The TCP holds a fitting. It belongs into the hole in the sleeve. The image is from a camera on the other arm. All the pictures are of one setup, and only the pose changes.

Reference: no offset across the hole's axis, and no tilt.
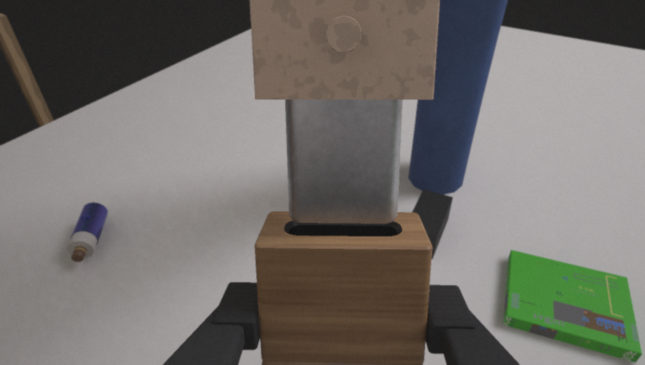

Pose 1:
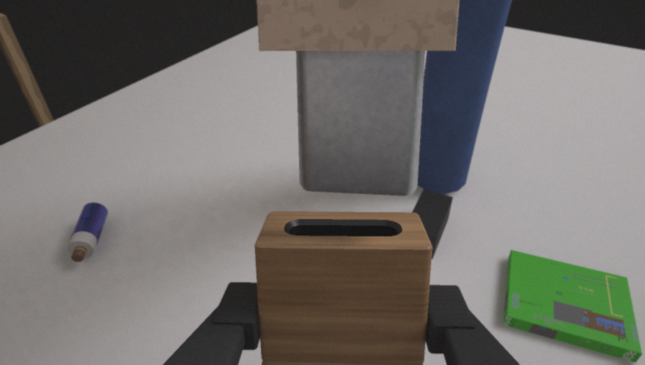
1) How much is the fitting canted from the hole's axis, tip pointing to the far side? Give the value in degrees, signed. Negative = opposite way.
0
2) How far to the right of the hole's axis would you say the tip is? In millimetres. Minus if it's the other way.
+2.9
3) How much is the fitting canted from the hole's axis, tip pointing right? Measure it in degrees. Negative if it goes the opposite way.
0

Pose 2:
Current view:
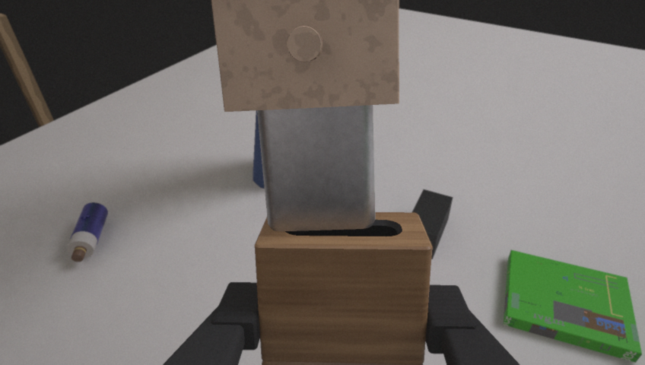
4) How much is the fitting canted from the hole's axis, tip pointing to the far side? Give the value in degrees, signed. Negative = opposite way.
-1
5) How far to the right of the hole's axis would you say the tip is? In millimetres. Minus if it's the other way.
-4.4
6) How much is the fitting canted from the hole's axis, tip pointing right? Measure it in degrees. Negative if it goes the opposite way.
+3

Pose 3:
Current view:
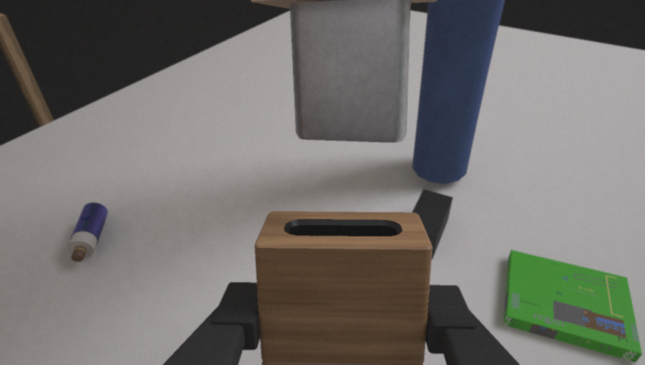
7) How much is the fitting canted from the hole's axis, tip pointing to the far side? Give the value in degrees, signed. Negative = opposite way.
0
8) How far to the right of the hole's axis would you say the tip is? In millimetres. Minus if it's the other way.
+1.4
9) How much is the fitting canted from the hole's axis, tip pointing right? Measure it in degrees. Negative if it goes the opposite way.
+1

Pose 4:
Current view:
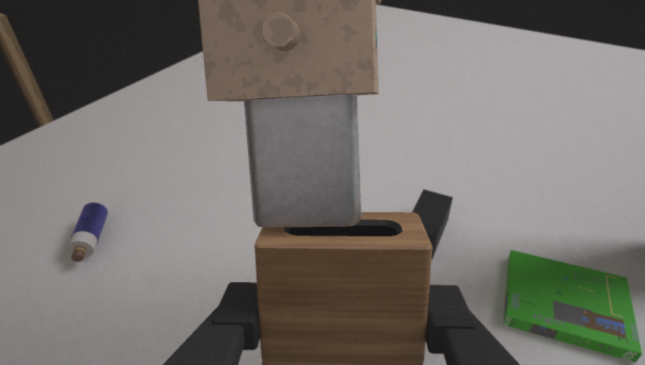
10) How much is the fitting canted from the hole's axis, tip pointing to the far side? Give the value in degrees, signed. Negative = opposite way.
-8
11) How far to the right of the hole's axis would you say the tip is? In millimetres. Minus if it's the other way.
-7.4
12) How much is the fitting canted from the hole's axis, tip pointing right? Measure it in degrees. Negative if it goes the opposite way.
+2

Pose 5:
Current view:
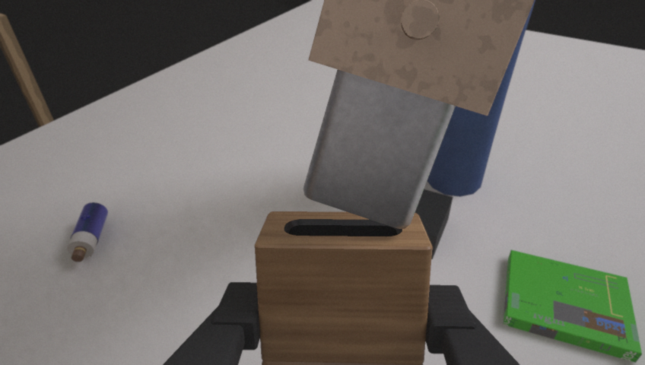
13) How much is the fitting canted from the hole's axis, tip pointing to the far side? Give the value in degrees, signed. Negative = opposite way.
0
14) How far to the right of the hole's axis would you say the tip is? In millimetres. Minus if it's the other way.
+2.5
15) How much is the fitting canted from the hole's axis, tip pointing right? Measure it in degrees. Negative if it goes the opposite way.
-17

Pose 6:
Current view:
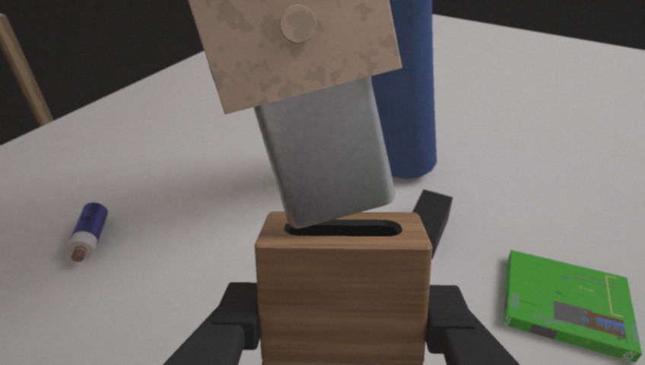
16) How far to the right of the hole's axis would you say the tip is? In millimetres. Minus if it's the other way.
-0.1
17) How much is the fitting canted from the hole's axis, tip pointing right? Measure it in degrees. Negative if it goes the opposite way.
+14

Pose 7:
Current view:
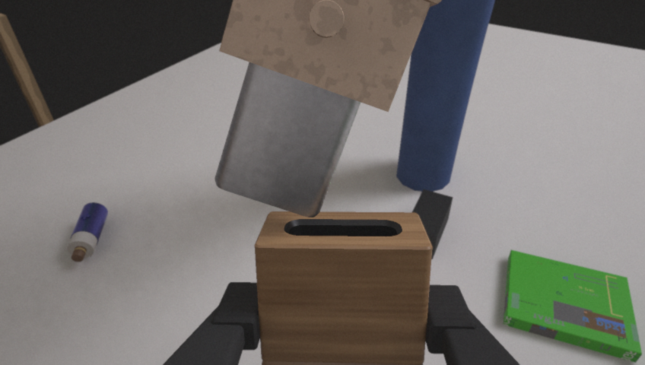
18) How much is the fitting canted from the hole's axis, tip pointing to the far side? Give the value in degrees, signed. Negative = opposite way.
0
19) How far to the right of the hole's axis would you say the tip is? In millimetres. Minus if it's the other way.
-15.6
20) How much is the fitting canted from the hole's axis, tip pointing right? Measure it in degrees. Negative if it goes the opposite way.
-20
